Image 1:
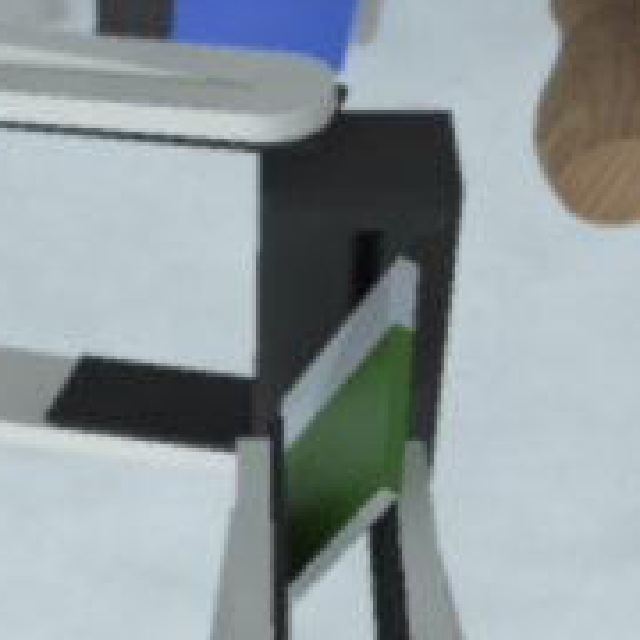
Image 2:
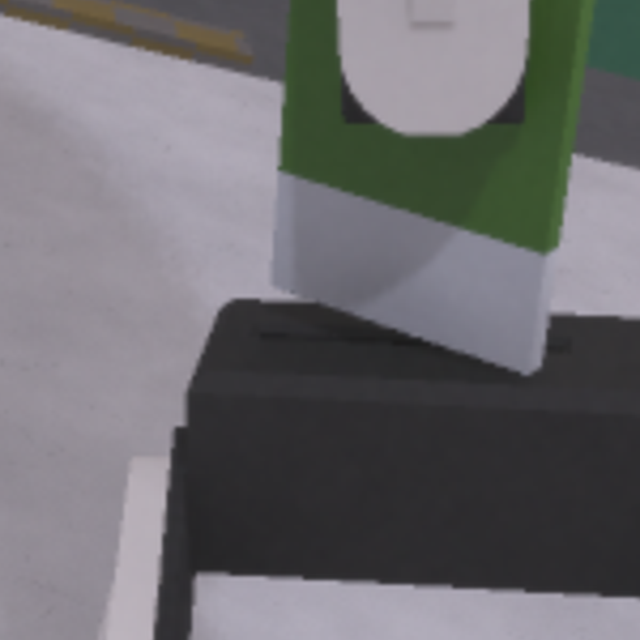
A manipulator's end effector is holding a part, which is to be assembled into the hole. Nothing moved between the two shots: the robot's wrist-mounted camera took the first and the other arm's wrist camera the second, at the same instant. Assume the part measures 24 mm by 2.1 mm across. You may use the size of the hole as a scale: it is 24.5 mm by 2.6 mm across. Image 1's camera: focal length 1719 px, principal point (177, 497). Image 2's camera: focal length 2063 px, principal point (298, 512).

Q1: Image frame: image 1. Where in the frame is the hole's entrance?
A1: (364, 330)
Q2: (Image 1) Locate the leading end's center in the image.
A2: (347, 334)
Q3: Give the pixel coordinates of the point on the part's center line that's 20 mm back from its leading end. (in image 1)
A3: (332, 470)
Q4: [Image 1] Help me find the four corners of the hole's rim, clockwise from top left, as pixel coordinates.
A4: (358, 234), (384, 234), (369, 418), (346, 418)
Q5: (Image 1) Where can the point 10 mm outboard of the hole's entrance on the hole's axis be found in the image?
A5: (369, 391)
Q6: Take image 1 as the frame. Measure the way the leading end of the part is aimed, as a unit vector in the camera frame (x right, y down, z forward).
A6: [0.14, -0.73, 0.67]
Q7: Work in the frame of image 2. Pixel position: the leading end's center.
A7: (401, 326)
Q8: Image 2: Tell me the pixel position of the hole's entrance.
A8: (410, 337)
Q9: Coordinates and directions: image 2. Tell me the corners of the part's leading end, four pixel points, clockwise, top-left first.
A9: (270, 287), (284, 279), (541, 368), (528, 377)
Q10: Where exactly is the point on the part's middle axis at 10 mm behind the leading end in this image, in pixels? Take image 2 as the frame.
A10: (414, 209)
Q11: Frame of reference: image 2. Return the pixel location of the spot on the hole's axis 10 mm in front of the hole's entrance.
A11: (415, 216)
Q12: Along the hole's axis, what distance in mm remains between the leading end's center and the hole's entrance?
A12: 1.5 mm
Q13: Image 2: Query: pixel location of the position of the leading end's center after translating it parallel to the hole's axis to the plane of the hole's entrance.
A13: (401, 344)
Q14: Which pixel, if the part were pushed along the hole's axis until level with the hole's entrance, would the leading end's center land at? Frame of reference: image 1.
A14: (346, 325)
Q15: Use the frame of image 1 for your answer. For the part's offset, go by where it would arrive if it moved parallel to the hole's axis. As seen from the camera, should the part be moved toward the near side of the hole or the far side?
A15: far
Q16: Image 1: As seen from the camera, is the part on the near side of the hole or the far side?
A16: near
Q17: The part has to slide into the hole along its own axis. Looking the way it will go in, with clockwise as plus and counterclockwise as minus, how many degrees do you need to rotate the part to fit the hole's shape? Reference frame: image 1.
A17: -28°
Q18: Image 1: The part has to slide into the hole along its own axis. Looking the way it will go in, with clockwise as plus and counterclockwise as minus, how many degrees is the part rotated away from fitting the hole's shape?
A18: +28°
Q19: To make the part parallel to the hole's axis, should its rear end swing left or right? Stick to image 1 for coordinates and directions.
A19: right
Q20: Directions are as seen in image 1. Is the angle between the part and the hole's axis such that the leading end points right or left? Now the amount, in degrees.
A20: 7 deg right
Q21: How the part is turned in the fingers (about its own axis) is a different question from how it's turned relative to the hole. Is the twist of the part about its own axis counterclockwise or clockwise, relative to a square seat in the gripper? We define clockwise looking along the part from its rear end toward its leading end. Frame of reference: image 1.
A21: clockwise
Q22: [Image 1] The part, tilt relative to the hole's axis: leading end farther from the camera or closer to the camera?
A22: closer
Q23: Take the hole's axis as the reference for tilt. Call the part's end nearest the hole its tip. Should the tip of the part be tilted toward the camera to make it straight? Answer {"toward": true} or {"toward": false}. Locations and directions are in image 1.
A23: {"toward": false}
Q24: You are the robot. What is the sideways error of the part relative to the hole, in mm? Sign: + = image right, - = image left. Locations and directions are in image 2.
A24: -0.7 mm
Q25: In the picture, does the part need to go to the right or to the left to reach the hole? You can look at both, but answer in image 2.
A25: It needs to go to the right.
